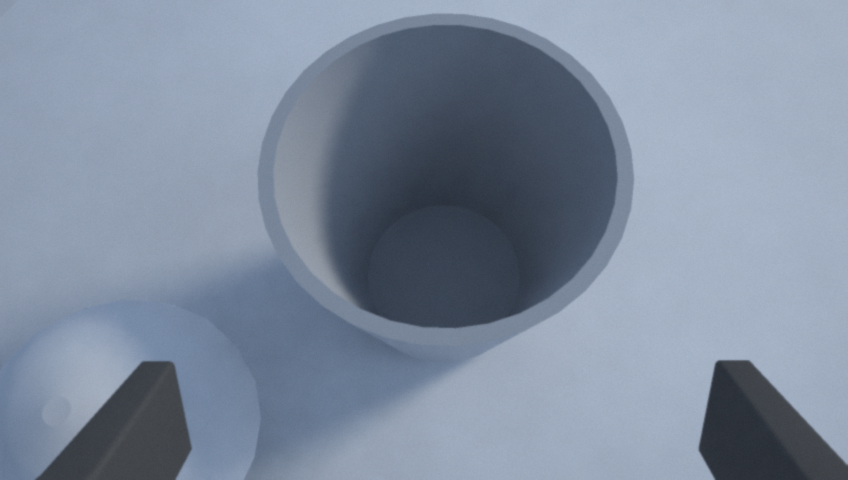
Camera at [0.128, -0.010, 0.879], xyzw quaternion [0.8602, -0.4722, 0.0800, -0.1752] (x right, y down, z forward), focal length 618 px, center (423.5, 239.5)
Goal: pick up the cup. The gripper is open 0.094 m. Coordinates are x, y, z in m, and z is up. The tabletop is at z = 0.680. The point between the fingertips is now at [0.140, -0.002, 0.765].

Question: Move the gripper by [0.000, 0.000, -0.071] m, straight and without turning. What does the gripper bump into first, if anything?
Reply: The ball

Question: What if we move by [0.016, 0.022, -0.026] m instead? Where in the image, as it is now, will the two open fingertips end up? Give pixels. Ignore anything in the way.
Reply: [201, 312] and [602, 311]
